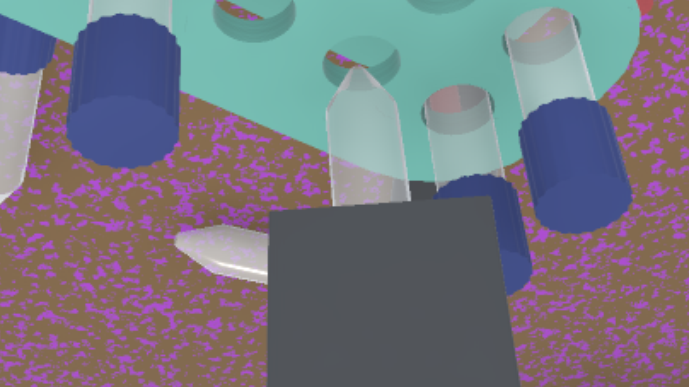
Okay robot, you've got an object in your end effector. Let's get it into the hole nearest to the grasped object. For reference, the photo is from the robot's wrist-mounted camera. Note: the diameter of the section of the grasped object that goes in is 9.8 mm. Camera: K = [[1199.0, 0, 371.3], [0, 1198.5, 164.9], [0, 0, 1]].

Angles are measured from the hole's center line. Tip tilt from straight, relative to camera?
7° away from the camera.
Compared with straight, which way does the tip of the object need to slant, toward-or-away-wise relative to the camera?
Toward the camera
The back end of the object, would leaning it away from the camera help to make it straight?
Yes
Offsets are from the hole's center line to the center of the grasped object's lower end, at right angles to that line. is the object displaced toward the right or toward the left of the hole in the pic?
toward the left
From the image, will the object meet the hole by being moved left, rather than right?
No
